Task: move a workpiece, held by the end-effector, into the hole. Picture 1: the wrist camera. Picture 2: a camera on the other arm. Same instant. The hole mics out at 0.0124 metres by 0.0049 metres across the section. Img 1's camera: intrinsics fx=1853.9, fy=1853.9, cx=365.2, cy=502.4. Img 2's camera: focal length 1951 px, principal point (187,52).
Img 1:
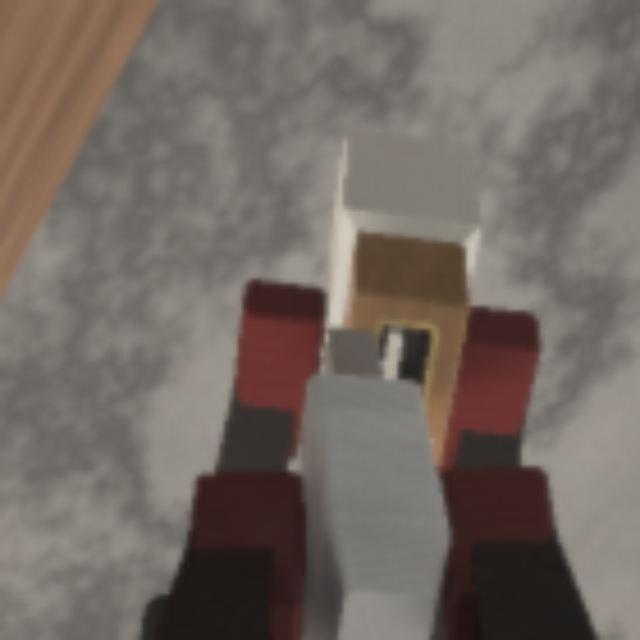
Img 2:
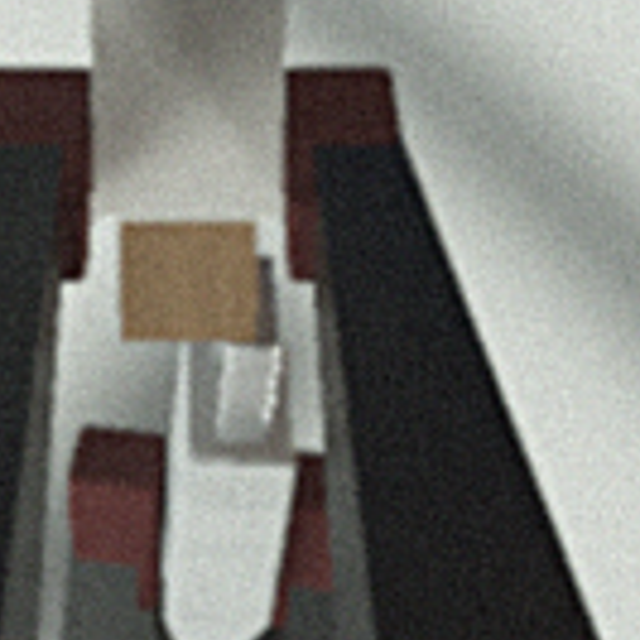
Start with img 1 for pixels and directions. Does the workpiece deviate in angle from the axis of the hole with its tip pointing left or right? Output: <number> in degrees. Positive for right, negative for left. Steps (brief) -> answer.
Tip at (343,383)
30 mm back along its center line: (369,571)
If it were straight, that would be at (337,573)
The difference has a component of 31.7 px right
At about 12.46 px/mm, that's 31.7 / 12.46 = 2.5 mm
Its rear end leans asin(2.5 / 30) = 5° that way, so its tip points left
Answer: -5
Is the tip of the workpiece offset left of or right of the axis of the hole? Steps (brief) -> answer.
Tip at (343,383), hole at (398,383)
Gap along the axis ≈ 4.8 mm
Pushed straight in, it lands at (343,358)
Its miss has a component of 54.8 px left
Scale that way ≈ 10.39 px/mm
Offset = 54.8 / 10.39 = 5.3 mm
Answer: Left
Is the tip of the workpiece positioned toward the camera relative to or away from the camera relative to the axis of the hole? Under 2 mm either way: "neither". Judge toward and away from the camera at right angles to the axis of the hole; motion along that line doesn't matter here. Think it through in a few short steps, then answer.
Img 1: tip at (343,383), hole at (398,383)
Img 2: tip at (251,297), hole at (187,270)
Let g be the gap along the axis, d the offset away from img 1's camera, and s the offset to the right in img 1
s ≈ -5.3 mm
In img 1 it looks 0.0 mm out along the axis: 0.51 g + 0.86 d + 0.03 s = 0.0
In img 2 it looks 2.3 mm out along the axis: 0.76 g + 0.65 d - 0.08 s = 2.3
Solving: g = 4.7 mm, d = -2.6 mm
Answer: Toward
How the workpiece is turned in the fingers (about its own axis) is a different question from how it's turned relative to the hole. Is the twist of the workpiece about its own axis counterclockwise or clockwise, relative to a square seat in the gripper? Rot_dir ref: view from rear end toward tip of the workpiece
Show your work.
Across its tip, its midline runs from (319,381) to (366,385)
Square in the fingers, that would run from (319,385) to (367,382)
So it's rolled about 9° clockwise
Answer: Clockwise
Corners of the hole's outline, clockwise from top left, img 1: (382,323), (433,330), (414,439), (365,434)
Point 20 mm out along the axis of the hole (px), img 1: (400,498)
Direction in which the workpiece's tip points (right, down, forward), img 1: [-0.08, -0.55, 0.83]
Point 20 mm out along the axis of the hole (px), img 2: (187,438)
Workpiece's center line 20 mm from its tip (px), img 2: (229,456)
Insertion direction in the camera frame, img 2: [0.00, -0.83, -0.56]
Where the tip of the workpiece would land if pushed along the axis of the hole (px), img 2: (252,254)
